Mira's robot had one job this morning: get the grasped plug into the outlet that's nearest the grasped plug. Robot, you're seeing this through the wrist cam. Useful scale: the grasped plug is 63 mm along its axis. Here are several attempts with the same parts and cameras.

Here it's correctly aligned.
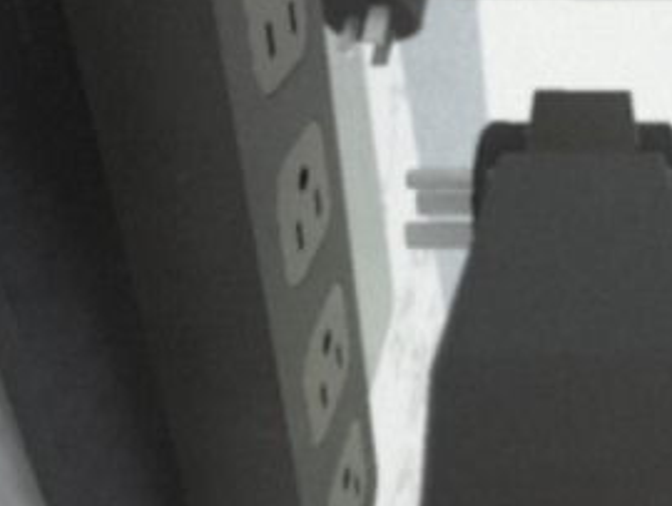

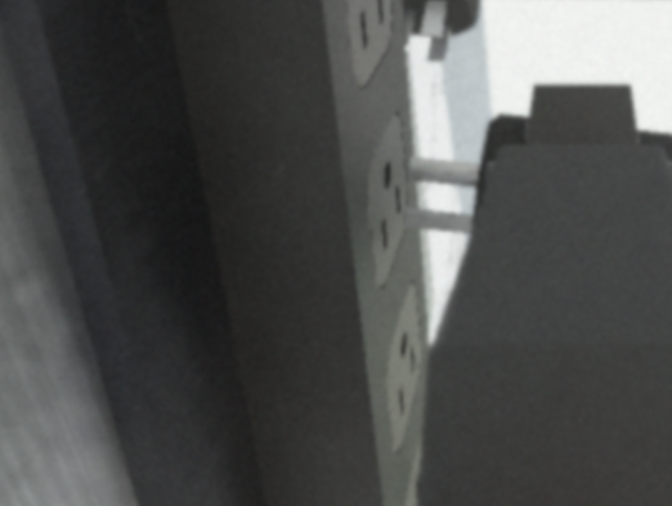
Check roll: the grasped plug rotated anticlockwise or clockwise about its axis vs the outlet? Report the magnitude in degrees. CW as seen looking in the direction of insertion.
Anticlockwise, 22°

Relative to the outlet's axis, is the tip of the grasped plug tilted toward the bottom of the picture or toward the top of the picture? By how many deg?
Up, 6°

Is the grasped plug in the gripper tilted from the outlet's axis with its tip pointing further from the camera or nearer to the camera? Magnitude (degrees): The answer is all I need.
Nearer, 4°

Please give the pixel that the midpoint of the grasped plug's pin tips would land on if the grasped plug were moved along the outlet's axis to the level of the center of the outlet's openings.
(396, 181)

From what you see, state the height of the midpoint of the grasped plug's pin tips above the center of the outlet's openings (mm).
3 mm

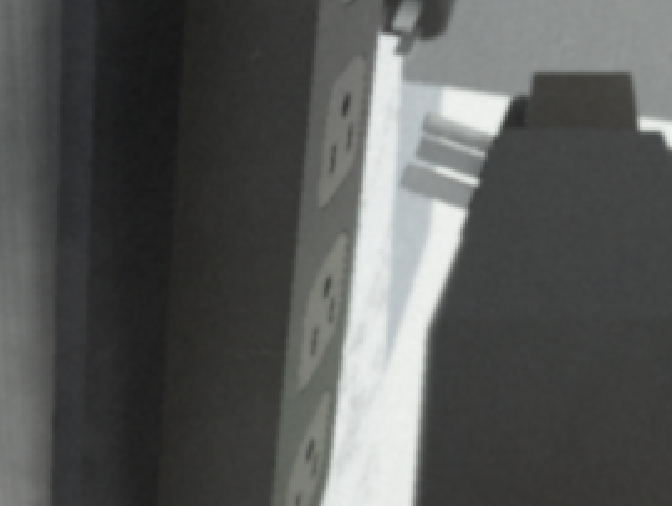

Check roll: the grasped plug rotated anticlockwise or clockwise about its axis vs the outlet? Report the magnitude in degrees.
Anticlockwise, 9°

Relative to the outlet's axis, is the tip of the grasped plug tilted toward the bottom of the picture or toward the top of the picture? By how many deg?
Up, 11°

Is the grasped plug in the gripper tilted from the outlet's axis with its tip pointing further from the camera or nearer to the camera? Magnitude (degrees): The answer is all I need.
Nearer, 4°

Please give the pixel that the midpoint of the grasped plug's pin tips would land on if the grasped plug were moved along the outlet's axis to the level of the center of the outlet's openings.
(335, 129)

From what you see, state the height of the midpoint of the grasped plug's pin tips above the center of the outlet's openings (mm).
19 mm
